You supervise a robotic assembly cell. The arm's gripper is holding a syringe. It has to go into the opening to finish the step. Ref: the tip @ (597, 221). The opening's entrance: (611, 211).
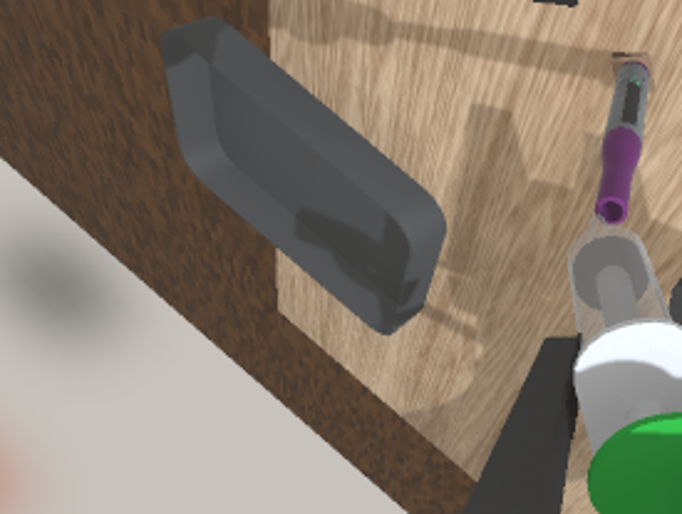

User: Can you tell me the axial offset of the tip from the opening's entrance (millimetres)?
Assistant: 0.7 mm
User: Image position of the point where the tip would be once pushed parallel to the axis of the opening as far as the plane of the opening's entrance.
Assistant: (597, 219)
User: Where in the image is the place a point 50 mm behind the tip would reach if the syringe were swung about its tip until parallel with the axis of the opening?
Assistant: (575, 333)
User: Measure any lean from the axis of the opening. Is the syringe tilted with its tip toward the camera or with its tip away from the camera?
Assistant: It's tilted 8° with its tip away from the camera.
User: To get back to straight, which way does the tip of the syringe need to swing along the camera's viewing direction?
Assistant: Toward the camera
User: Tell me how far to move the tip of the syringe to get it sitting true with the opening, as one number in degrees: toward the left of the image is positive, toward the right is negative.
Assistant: -11°
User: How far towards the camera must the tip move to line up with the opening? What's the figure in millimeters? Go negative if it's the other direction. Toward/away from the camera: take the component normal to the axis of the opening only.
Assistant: 3.6
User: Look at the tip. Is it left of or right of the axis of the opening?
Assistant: left
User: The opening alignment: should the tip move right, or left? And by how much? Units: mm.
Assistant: right, 3.6 mm
